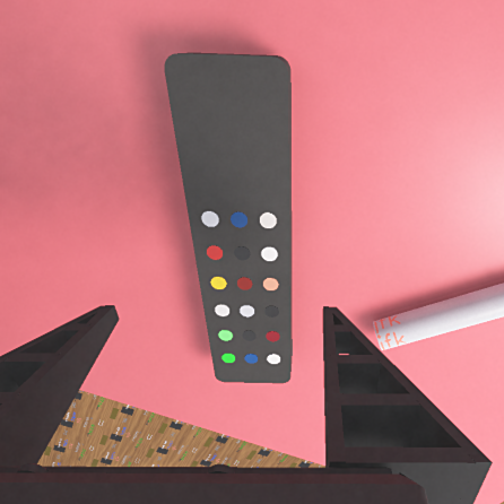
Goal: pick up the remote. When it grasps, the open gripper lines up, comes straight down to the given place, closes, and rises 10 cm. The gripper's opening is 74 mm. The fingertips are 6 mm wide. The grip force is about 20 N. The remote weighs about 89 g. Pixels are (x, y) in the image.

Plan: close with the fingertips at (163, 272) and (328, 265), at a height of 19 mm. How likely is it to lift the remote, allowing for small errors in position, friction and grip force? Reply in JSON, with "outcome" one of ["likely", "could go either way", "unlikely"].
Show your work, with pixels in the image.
Way in: clear.
Between the pads: nothing. They close 2 mm short of it.
Answer: {"outcome": "unlikely"}
